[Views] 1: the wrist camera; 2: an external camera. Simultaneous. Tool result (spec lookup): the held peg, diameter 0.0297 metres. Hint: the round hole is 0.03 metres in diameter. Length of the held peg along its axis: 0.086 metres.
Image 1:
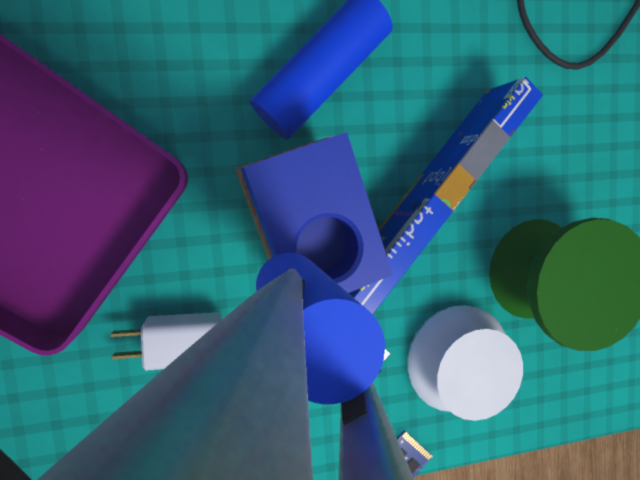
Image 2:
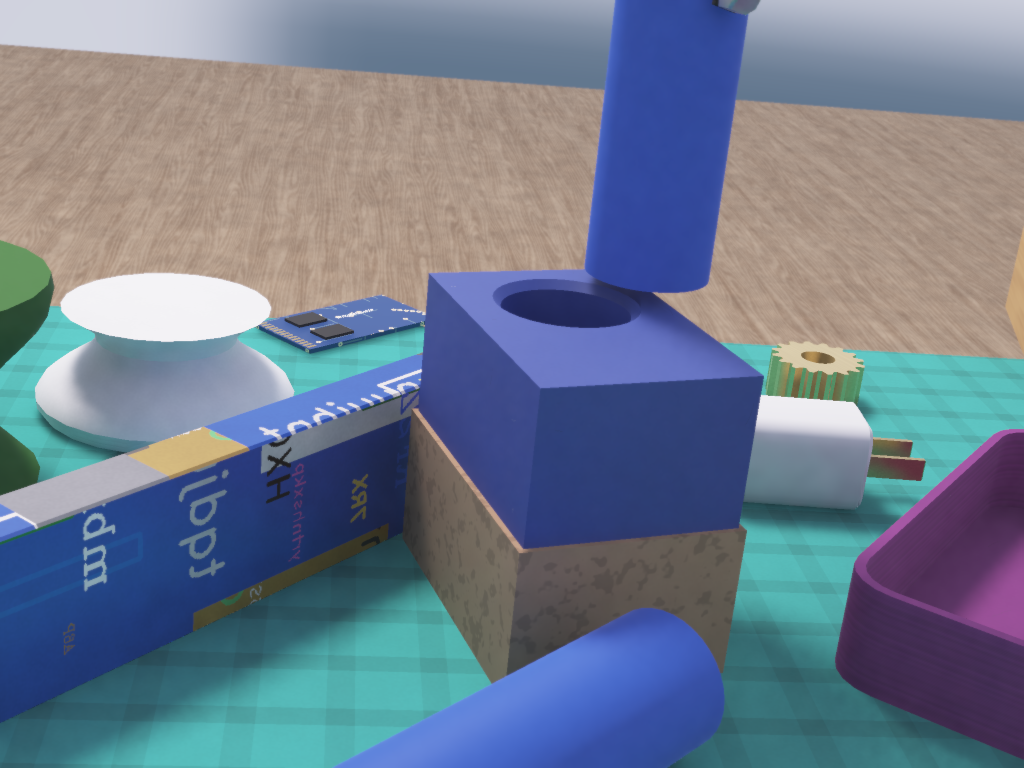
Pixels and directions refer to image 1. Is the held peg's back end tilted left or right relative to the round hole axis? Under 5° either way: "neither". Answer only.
neither
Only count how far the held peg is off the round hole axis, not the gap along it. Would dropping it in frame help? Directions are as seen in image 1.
No
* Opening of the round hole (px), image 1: (328, 249)
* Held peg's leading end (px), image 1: (288, 284)
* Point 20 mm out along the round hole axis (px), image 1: (339, 255)
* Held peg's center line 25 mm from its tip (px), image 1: (297, 298)
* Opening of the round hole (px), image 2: (566, 302)
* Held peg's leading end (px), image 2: (646, 272)
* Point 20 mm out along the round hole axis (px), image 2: (576, 217)
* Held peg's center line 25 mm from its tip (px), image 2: (660, 169)
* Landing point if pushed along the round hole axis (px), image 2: (644, 288)
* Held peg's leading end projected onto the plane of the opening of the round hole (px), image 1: (287, 283)
